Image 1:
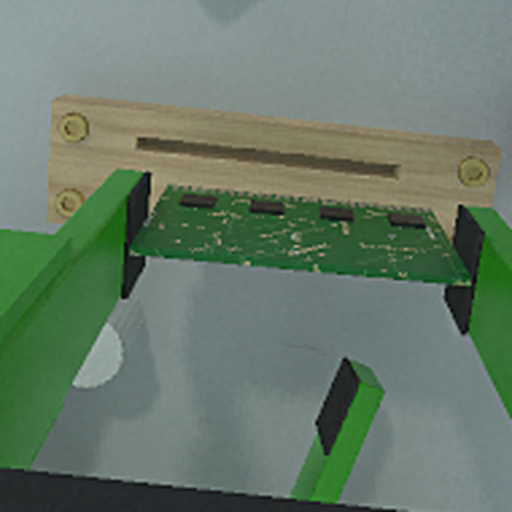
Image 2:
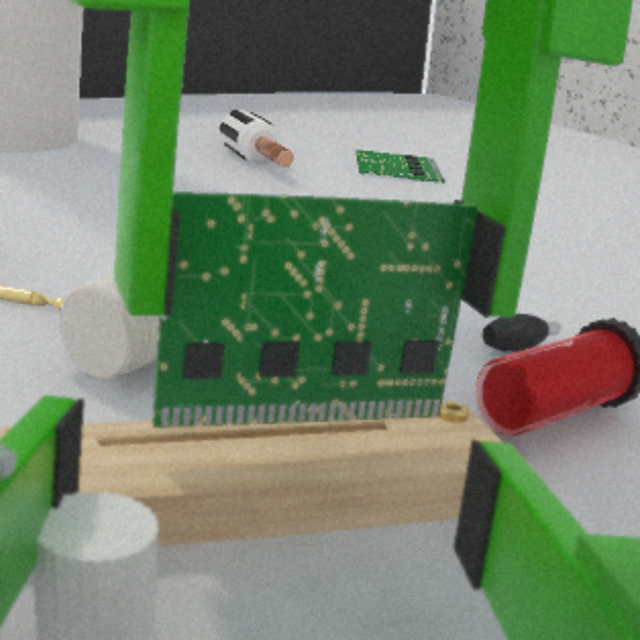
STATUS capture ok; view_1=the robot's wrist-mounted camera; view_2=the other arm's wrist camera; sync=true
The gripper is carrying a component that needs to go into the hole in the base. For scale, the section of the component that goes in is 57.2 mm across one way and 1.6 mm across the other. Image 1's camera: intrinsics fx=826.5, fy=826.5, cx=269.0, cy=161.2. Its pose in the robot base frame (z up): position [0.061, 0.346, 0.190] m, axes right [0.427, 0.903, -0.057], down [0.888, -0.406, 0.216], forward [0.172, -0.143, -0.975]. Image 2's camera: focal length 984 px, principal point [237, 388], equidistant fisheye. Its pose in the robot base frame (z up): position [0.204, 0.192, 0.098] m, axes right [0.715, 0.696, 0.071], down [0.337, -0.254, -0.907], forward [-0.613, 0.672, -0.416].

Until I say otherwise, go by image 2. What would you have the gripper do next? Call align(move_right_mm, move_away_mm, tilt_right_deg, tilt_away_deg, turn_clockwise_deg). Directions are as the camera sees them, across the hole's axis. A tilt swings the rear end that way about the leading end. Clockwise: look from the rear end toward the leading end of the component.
align(-10.0, 4.1, -1, -1, 1)
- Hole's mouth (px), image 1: [266, 158]
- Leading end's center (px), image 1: [298, 200]
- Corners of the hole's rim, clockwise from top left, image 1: [137, 137], [398, 166], [397, 179], [136, 150]
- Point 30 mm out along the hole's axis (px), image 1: [257, 192]
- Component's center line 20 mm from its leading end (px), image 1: [299, 226]
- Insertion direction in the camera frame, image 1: [0.06, -0.22, 0.97]
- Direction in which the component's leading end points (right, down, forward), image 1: [0.03, -0.21, 0.98]
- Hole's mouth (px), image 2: [248, 433]
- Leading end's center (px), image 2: [302, 420]
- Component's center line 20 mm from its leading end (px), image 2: [315, 321]
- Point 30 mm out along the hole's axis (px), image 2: [261, 287]
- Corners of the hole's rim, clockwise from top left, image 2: [97, 438], [384, 422], [389, 428], [99, 445]
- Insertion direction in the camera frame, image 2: [-0.07, 0.91, 0.42]
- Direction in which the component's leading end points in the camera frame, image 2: [-0.09, 0.91, 0.40]
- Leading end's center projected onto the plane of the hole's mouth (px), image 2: [299, 448]
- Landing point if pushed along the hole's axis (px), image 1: [299, 193]
